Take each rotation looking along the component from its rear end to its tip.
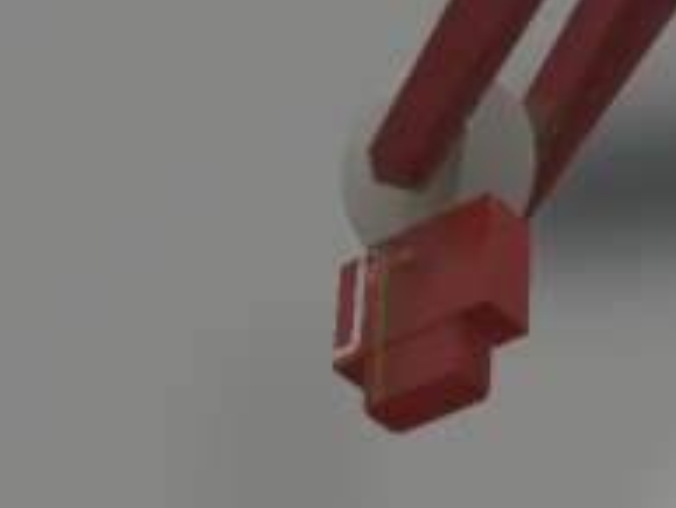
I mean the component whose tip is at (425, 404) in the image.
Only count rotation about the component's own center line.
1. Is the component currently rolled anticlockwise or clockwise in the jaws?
clockwise
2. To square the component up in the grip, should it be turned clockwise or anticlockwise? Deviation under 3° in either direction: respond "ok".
anticlockwise
